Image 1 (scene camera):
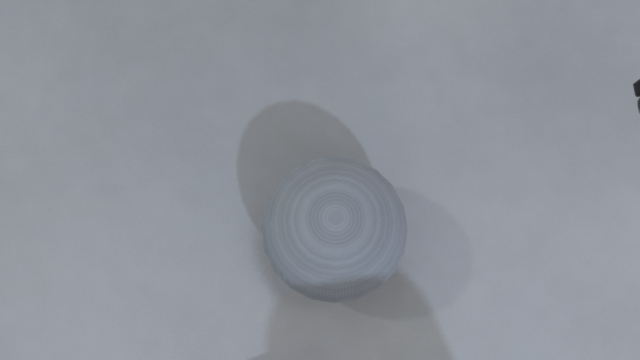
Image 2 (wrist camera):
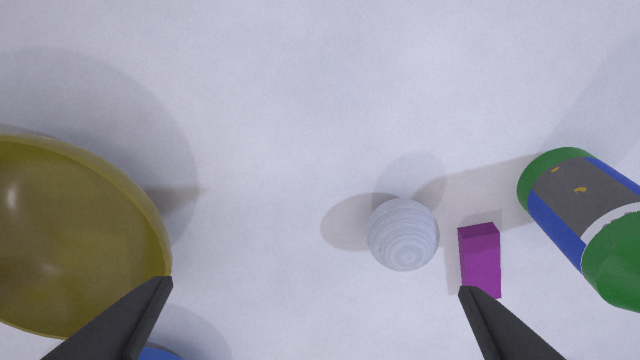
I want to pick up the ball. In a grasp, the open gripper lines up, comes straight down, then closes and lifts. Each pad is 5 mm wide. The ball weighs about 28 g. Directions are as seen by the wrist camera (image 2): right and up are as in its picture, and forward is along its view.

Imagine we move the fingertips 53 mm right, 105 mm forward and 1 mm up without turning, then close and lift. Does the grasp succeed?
Yes

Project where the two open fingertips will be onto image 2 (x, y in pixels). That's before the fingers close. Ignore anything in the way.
(329, 233) and (483, 238)

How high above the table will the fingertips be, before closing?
27 mm

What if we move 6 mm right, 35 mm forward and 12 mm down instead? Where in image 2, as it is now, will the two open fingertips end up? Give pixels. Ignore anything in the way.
(219, 288) and (442, 295)

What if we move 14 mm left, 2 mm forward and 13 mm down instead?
(134, 318) and (413, 327)
